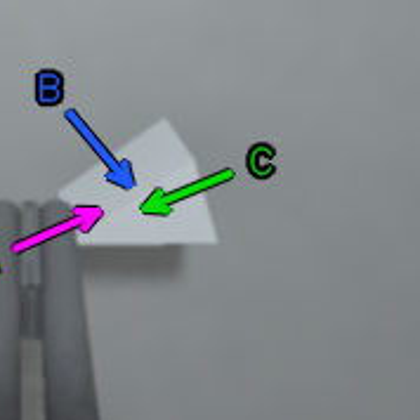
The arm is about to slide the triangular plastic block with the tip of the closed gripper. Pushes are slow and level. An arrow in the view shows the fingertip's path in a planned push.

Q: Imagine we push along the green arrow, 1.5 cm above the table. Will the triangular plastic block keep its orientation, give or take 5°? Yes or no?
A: No
